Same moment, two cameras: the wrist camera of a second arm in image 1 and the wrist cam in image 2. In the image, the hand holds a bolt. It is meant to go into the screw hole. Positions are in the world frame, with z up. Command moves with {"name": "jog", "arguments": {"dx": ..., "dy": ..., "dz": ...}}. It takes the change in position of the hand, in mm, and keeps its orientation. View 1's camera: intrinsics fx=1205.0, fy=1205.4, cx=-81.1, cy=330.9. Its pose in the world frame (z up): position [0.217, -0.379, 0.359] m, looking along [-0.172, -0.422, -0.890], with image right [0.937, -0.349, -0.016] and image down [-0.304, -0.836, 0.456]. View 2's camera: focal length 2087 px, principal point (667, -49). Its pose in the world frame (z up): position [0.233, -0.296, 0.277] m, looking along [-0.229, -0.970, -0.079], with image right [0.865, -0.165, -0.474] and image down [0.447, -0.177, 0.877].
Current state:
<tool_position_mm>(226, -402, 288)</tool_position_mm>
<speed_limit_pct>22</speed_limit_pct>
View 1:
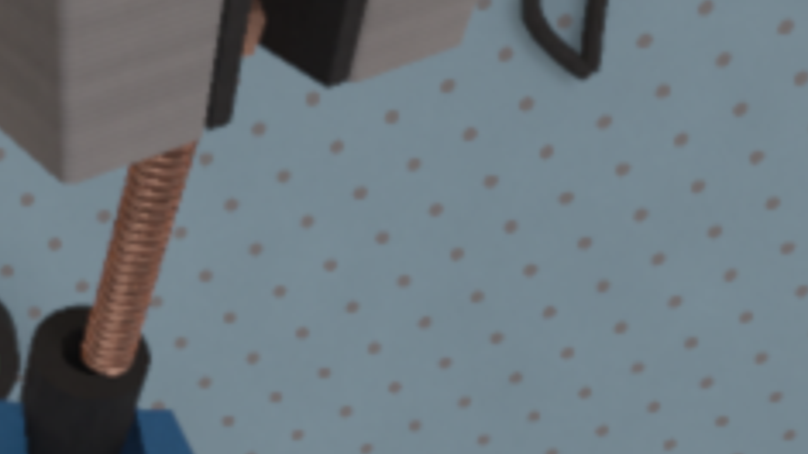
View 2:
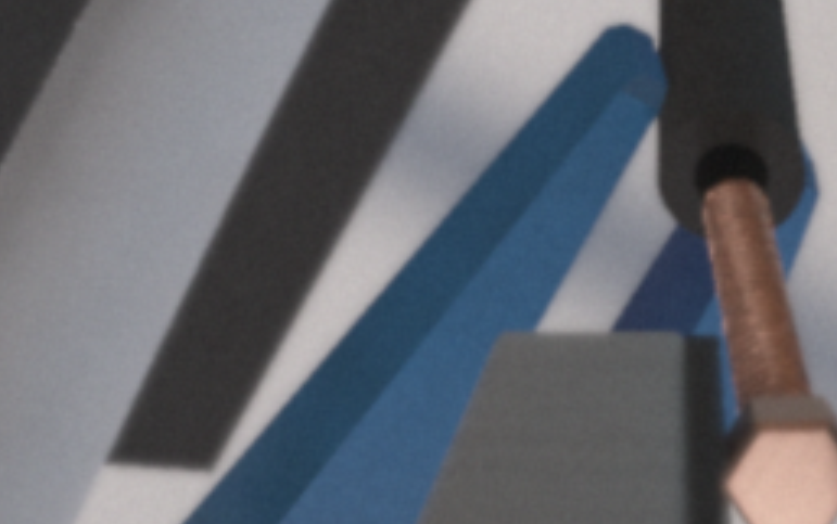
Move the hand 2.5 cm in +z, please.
{"name": "jog", "arguments": {"dx": 0, "dy": 0, "dz": 25}}
